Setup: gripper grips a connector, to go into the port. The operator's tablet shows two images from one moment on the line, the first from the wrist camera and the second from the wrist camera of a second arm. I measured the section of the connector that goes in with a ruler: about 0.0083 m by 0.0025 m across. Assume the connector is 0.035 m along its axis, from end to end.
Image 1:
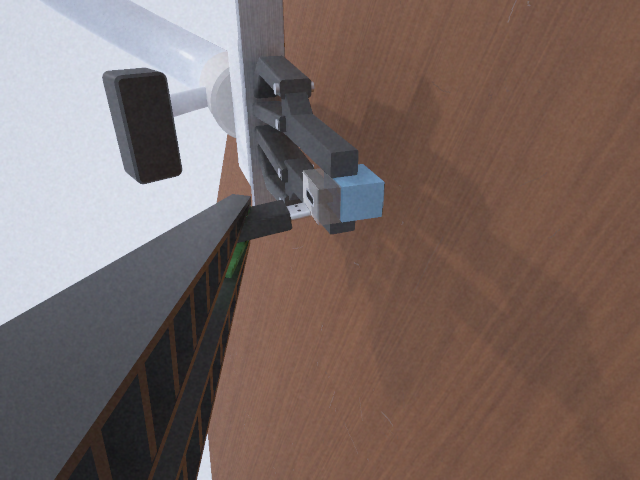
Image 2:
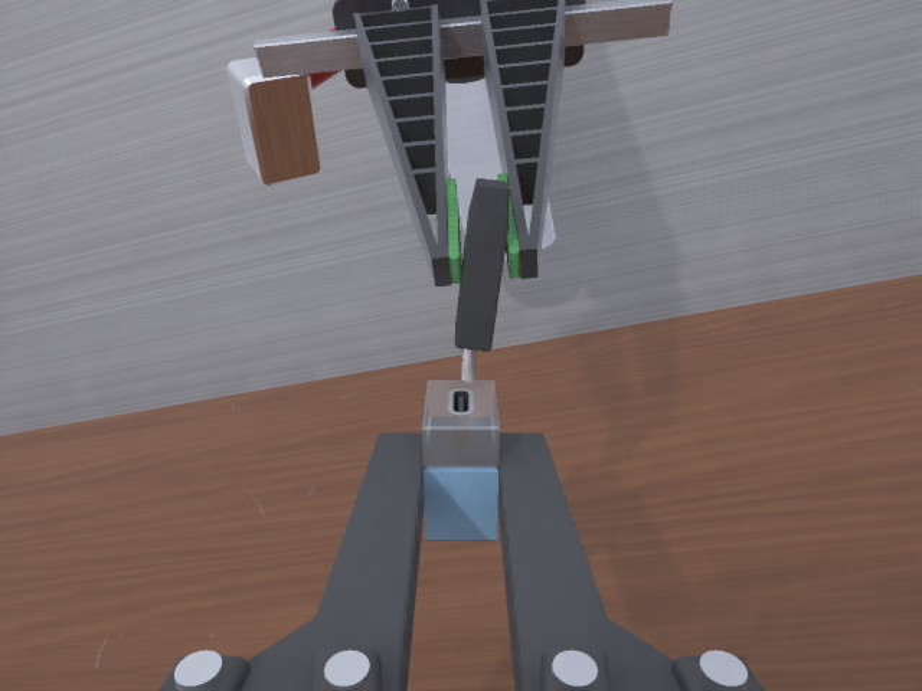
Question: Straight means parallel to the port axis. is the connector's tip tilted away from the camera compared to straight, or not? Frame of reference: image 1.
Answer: no

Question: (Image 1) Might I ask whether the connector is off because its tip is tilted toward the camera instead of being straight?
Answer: Yes

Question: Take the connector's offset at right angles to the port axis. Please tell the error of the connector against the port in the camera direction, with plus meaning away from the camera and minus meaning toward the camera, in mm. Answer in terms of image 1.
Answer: -5.3 mm

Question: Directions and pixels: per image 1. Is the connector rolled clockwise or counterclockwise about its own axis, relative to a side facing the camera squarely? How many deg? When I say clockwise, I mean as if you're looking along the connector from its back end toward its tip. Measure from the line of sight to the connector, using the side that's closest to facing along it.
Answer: Clockwise, 28°

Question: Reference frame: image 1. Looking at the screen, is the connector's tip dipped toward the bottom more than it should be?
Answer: No

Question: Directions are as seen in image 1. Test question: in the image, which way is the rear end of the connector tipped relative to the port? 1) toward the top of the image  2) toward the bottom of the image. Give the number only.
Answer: 2

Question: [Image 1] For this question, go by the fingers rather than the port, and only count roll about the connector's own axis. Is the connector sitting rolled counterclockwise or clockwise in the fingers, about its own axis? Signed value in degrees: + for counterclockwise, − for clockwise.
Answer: 0

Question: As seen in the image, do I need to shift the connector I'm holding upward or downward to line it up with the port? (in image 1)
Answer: upward

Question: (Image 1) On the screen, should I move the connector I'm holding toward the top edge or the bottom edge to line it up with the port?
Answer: top
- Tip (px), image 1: x=307, y=209
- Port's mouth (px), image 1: x=309, y=197
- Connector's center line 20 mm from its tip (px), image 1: x=248, y=223
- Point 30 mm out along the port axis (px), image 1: x=222, y=208
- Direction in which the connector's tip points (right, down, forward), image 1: [0.95, -0.24, 0.20]
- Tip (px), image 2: x=468, y=373
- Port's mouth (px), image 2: x=461, y=401
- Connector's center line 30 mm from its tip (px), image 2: x=488, y=214
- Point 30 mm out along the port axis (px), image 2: x=461, y=237
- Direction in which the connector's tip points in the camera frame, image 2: [-0.11, 0.92, 0.38]
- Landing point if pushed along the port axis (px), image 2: x=467, y=385
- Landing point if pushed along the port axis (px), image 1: x=315, y=208
